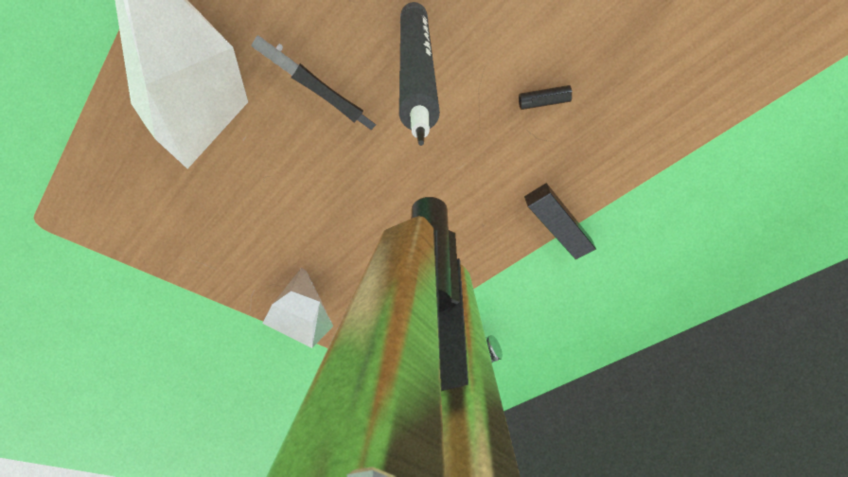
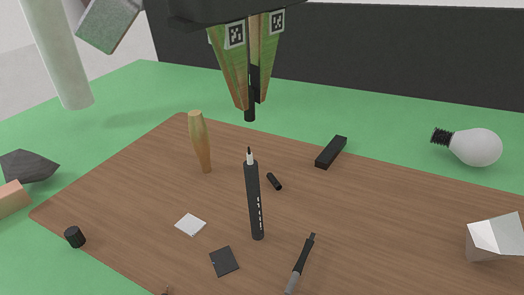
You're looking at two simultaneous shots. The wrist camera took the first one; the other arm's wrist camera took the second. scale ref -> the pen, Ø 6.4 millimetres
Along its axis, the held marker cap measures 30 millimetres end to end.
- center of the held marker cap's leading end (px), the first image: [429, 209]
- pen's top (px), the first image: [421, 143]
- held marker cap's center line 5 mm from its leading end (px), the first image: [429, 222]
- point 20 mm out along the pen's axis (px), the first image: [423, 180]
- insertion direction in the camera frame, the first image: [-0.04, -0.69, 0.72]
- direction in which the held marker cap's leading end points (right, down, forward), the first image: [0.00, -0.73, 0.69]
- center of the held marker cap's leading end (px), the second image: [249, 119]
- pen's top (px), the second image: [248, 146]
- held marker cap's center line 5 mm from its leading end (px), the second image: [249, 114]
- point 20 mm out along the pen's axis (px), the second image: [246, 128]
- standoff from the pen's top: 28 mm
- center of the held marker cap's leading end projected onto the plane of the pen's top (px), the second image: [252, 145]
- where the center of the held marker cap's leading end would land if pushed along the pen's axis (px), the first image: [425, 153]

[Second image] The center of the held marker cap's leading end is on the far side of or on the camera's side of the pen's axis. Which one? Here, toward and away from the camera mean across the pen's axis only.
far side

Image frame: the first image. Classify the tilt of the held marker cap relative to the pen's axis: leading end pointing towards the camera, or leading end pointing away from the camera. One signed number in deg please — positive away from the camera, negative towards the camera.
-2

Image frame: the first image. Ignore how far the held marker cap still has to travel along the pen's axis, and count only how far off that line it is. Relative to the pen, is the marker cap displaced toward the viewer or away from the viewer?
Away from the viewer
